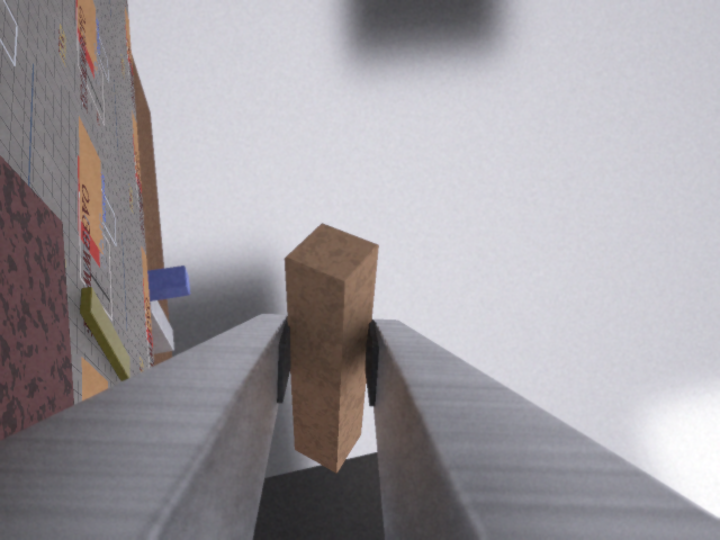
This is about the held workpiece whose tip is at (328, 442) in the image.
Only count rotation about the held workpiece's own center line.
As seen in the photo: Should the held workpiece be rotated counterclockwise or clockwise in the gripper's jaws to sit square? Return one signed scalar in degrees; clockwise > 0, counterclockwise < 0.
-29
